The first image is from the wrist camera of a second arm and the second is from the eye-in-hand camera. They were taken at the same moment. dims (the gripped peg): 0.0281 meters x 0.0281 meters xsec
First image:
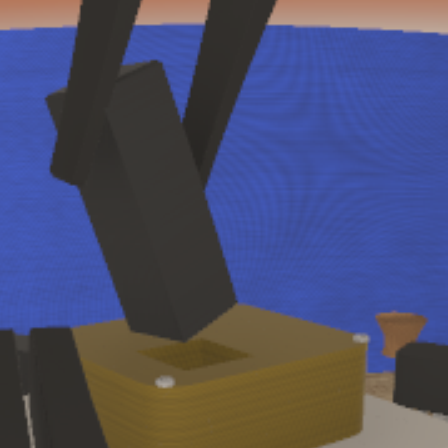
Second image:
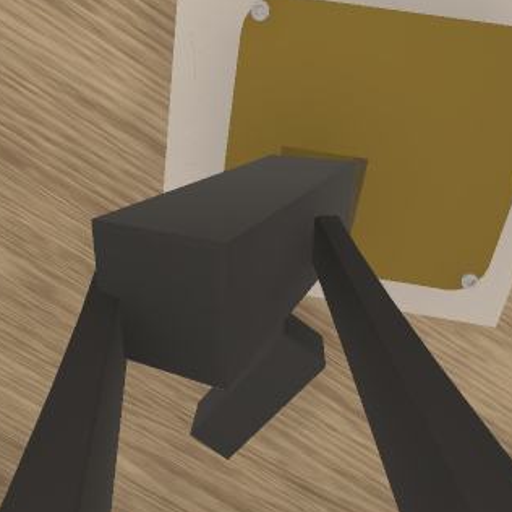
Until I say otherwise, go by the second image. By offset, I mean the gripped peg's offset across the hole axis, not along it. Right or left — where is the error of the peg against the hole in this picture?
Left

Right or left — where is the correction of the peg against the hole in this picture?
Right

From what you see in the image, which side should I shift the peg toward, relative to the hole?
The right

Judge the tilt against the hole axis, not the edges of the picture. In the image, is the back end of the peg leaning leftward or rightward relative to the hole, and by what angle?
Leftward, 19.0°

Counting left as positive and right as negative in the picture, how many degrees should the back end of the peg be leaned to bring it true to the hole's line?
-19.0°

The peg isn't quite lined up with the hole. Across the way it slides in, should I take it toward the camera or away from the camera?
away

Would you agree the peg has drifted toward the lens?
Yes

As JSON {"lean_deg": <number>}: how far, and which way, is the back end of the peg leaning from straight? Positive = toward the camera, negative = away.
{"lean_deg": 6.1}

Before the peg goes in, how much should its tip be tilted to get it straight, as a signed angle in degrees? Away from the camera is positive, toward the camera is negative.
-6.1°

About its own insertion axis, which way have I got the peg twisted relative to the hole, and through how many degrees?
Counterclockwise, through 7.5 degrees.
